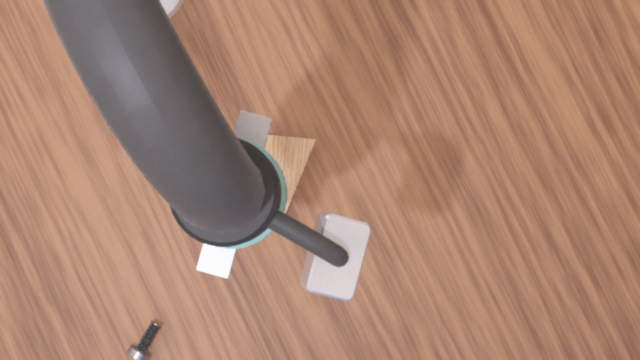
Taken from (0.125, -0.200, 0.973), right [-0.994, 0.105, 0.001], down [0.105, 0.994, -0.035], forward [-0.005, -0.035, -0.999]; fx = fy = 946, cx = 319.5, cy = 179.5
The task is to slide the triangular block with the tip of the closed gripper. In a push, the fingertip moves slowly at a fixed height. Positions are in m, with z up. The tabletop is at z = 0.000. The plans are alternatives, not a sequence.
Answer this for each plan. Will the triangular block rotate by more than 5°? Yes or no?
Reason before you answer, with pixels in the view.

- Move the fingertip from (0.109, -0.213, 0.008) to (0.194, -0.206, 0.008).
Center of mass: (286, 167)
Path: (333, 199) to (251, 215)
Looking along the push, its line passes 0.041 m left of the center of mass.
Pushing on the left turns it clockwise.
Answer: Yes

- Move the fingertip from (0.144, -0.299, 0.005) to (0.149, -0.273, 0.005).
Center of mass: (286, 167)
Path: (291, 119) to (288, 145)
The line of the push goes through the center of mass.
That leaves almost no lever to turn it.
Answer: No
